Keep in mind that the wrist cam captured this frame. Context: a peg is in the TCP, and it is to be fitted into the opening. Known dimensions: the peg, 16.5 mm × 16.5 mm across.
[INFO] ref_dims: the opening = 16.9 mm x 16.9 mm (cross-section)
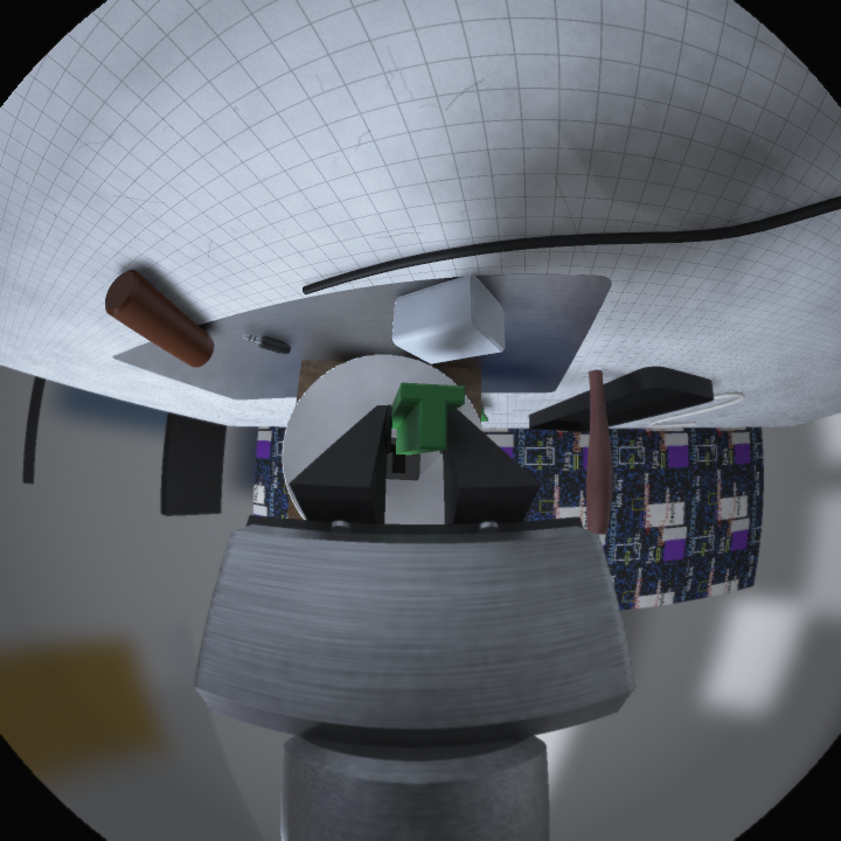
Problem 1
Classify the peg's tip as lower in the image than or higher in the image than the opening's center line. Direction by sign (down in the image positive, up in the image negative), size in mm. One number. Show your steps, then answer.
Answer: Tip at (403, 436), opening at (399, 458)
Gap along the axis ≈ 40.6 mm
Pushed straight in, it lands at (403, 444)
Its miss has a component of 14.4 px up in the image
Scale that way ≈ 1.71 px/mm
Offset = 14.4 / 1.71 = 8.4 mm
So: -8.4
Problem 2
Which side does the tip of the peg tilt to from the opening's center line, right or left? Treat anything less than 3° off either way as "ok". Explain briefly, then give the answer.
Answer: Tip at (403, 436)
50 mm back along its center line: (420, 425)
If it were straight, that would be at (405, 418)
The difference has a component of 15.4 px right
At about 3.23 px/mm, that's 15.4 / 3.23 = 4.8 mm
Its back end leans asin(4.8 / 50) = 6° that way, so its tip points left
So: left
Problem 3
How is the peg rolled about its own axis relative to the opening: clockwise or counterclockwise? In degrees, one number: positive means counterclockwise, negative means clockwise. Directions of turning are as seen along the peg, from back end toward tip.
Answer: +2
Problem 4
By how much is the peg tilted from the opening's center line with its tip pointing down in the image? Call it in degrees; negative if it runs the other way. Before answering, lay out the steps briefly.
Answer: Tip at (403, 436)
50 mm back along its center line: (420, 425)
If it were straight, that would be at (405, 418)
The difference has a component of 6.0 px down in the image
At about 3.2 px/mm, that's 6.0 / 3.2 = 1.9 mm
Its back end leans asin(1.9 / 50) = 2° that way, so its tip points up in the image
So: -2
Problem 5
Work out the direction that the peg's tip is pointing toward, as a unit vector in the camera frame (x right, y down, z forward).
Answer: [-0.15, 0.12, 0.98]
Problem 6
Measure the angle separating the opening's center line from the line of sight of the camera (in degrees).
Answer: 3°
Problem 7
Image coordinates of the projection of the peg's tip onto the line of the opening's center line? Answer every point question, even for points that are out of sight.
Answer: (398, 454)
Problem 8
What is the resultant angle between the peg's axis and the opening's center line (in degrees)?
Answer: 6°
